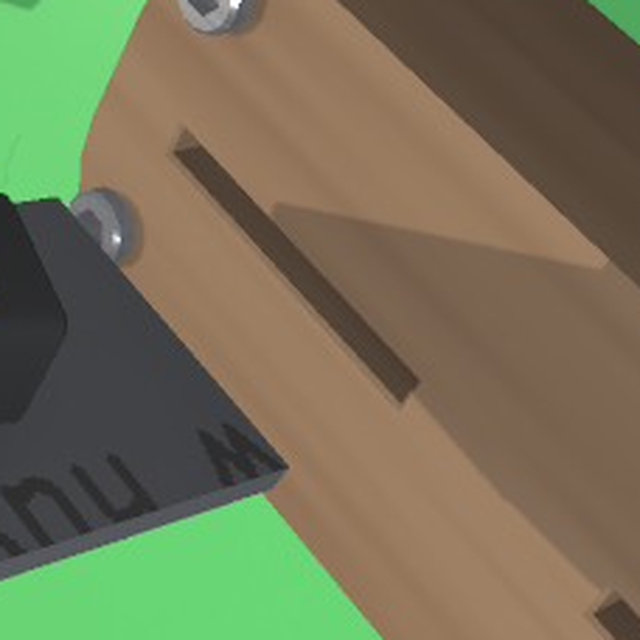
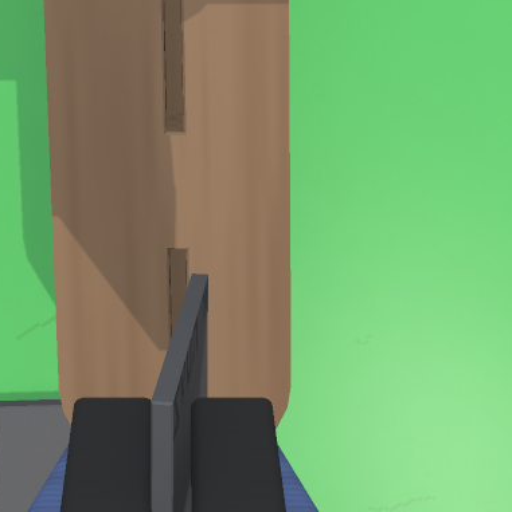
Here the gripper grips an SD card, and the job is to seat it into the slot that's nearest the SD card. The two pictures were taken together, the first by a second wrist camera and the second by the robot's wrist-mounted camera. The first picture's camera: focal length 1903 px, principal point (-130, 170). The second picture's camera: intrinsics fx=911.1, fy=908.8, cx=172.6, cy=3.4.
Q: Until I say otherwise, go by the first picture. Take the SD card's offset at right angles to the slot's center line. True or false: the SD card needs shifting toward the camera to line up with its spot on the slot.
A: True

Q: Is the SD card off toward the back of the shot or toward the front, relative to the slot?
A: Toward the back

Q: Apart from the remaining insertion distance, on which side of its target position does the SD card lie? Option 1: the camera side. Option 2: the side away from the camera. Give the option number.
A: 2

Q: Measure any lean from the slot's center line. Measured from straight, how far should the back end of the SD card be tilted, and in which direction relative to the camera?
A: 8°, away from the camera

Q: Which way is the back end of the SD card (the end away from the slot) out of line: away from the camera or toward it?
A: Toward it

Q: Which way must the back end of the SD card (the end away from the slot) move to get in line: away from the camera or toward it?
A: Away from the camera

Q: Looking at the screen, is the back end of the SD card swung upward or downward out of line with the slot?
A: upward

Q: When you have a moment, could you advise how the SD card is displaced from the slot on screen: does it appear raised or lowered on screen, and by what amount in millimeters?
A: Lowered, 2.4 mm

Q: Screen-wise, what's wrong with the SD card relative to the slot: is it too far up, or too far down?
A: It's too far down on the screen.

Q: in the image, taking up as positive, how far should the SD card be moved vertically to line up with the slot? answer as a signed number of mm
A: +2.4 mm
